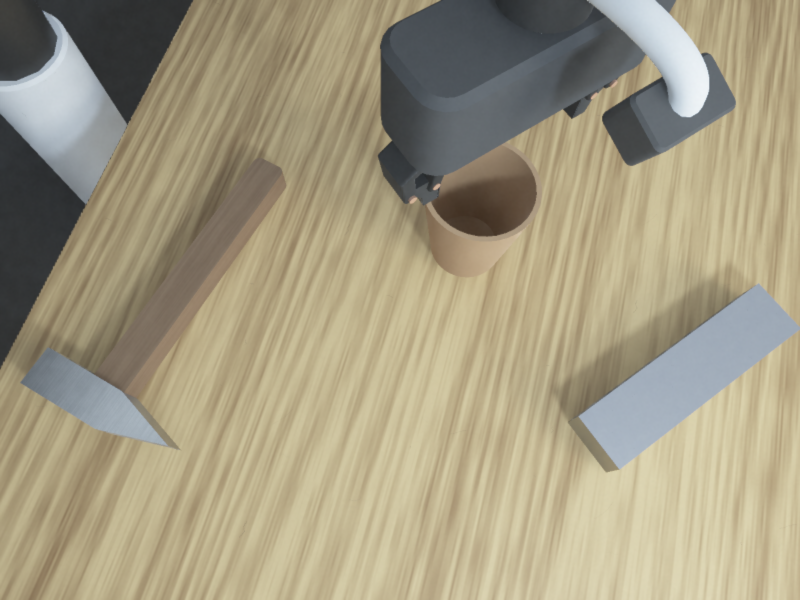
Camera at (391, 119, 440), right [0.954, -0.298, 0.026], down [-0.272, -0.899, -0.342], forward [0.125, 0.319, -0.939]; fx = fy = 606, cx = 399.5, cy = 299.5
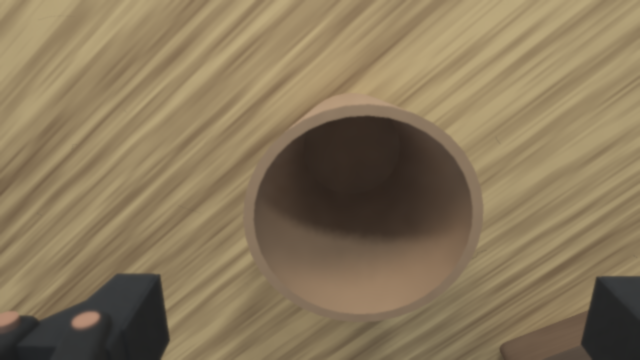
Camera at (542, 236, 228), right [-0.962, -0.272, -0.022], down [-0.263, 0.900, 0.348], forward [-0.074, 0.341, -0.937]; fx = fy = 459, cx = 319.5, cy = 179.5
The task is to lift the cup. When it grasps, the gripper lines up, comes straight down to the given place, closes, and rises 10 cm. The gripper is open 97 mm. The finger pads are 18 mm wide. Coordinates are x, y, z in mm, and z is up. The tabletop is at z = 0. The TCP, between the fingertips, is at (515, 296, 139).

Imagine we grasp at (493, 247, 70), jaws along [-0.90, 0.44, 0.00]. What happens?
The fingers miss it, and close on air.
